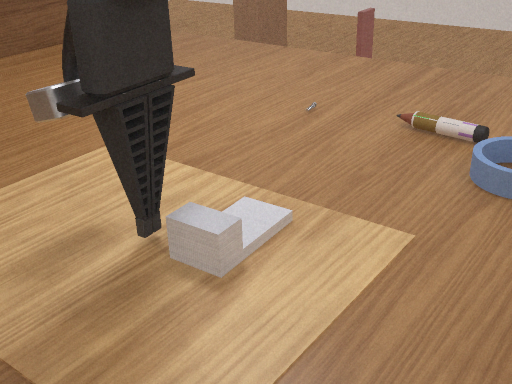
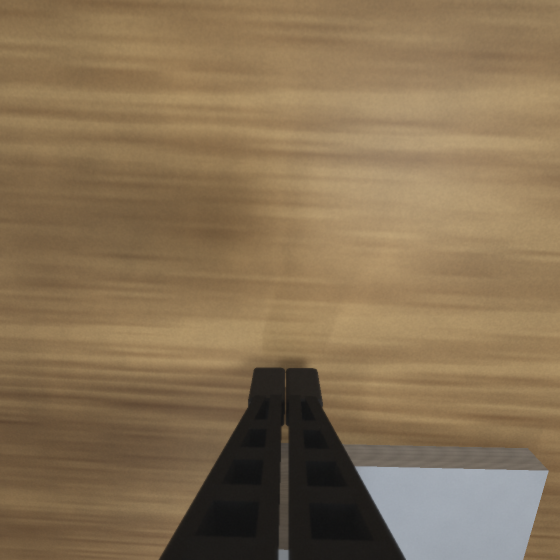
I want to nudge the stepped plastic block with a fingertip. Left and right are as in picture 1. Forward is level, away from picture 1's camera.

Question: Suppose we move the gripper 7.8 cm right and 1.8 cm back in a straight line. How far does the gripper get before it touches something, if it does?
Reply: About 2.7 cm
